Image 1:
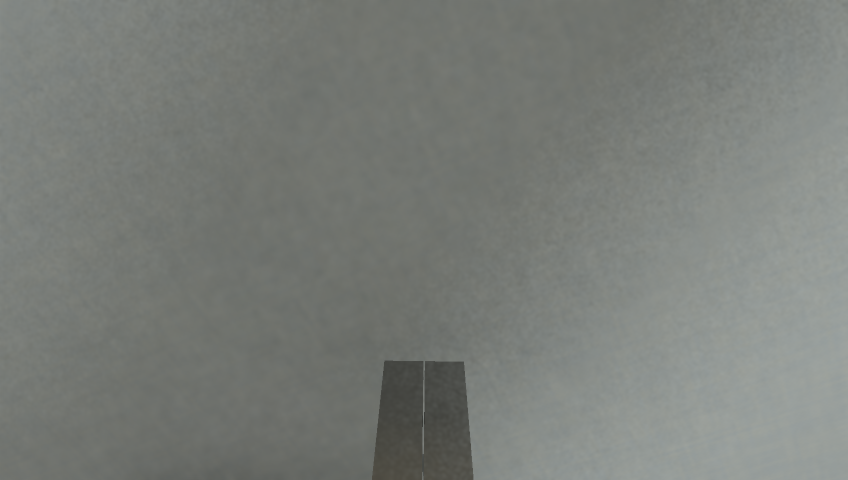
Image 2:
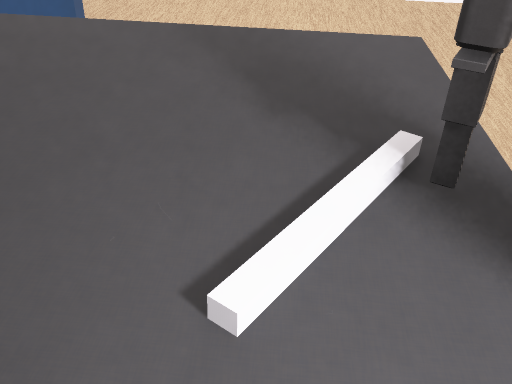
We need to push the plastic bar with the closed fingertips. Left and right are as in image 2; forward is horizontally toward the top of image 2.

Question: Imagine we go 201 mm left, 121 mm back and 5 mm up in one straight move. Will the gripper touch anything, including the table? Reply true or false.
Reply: true
